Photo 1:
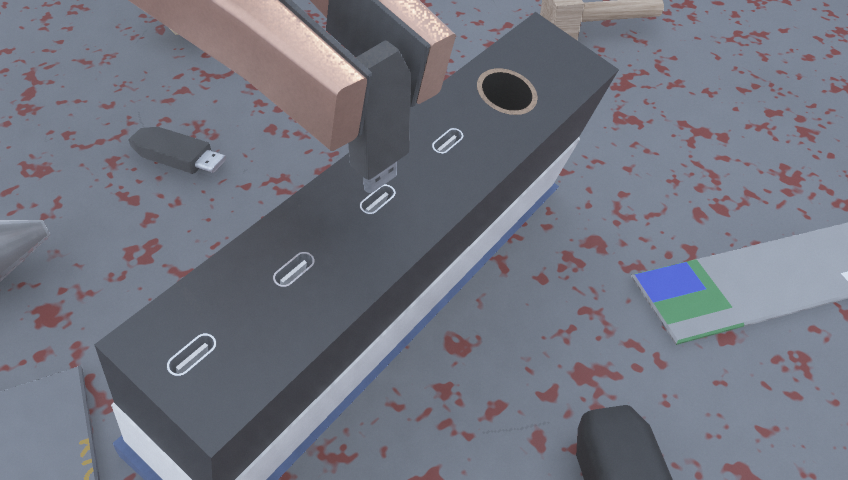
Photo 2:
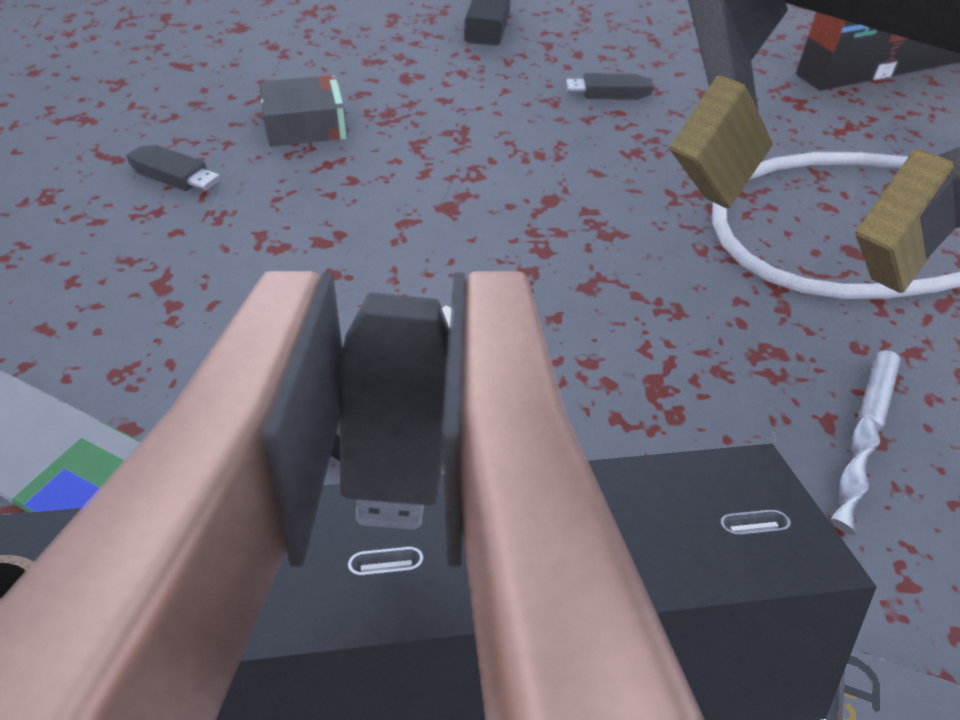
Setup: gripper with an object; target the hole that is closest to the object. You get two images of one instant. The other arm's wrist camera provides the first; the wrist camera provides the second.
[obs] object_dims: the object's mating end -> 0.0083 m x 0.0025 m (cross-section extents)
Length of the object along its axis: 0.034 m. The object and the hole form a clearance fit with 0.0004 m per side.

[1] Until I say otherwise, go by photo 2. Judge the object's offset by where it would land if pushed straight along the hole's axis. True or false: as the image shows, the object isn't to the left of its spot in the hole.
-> True
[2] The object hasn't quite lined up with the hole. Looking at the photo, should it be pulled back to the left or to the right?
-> It should be pulled back to the left.
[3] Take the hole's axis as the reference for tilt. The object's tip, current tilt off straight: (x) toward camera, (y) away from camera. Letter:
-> y
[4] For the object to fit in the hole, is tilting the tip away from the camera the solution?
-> No
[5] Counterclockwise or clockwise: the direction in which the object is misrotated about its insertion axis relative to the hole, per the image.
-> clockwise
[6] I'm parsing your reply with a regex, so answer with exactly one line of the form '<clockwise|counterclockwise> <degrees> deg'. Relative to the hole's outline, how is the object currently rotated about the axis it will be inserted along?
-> clockwise 8 deg
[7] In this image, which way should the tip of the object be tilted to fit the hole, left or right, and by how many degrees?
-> Right, 6 degrees
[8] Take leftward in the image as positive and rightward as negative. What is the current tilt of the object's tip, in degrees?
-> 6°
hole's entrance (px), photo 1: (377, 199)
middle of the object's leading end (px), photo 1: (380, 181)
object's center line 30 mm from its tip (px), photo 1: (377, 71)
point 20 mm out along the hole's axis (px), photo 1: (395, 138)
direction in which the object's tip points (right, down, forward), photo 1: [-0.03, 0.58, 0.82]
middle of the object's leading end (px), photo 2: (388, 520)
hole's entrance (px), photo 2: (385, 560)
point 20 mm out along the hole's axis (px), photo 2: (373, 440)
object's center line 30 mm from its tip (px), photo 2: (400, 337)
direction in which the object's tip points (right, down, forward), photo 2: [-0.12, 0.76, 0.64]
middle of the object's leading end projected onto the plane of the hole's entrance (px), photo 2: (392, 560)
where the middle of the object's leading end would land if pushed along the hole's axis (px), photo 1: (375, 201)
